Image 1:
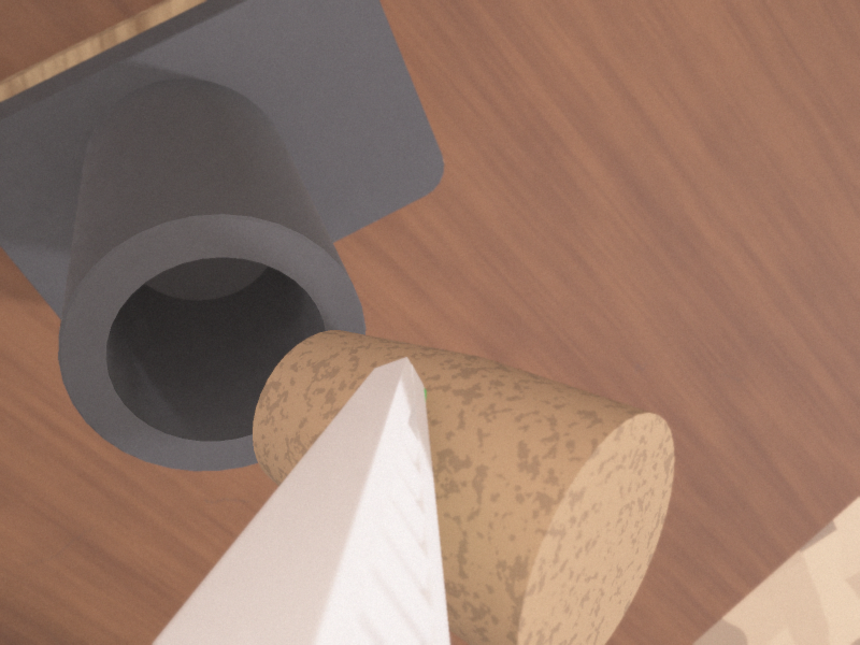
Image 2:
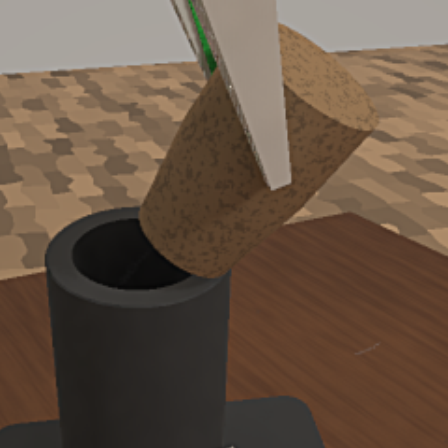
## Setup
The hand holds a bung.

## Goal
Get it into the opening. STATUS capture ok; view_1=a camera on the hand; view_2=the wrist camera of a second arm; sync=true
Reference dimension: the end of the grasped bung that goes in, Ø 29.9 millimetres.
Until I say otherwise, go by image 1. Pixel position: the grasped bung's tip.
(318, 408)
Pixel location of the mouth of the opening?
(220, 354)
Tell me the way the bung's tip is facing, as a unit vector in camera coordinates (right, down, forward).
[-0.76, -0.28, 0.59]
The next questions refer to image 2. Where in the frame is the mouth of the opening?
(138, 252)
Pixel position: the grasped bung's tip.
(184, 238)
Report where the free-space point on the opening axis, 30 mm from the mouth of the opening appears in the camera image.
(135, 130)
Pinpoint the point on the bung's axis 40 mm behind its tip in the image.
(296, 94)
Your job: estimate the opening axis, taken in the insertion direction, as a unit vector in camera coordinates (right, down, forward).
[-0.02, 0.80, 0.60]
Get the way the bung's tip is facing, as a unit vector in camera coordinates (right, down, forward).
[-0.55, 0.64, 0.53]
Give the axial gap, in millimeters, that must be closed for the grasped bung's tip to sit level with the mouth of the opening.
9.0 mm
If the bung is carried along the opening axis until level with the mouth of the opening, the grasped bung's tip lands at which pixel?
(184, 272)
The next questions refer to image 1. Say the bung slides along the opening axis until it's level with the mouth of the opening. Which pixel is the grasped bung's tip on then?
(307, 374)
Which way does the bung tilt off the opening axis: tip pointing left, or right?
Left
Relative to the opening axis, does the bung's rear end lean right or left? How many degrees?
Right, 32 degrees
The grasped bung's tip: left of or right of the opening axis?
Right
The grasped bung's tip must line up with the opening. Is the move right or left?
Left
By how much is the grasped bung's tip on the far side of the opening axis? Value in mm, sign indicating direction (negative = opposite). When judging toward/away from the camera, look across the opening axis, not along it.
6.9
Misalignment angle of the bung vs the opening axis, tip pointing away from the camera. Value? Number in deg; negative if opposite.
1
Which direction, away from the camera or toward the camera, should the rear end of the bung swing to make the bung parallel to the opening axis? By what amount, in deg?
Away, 1 degree
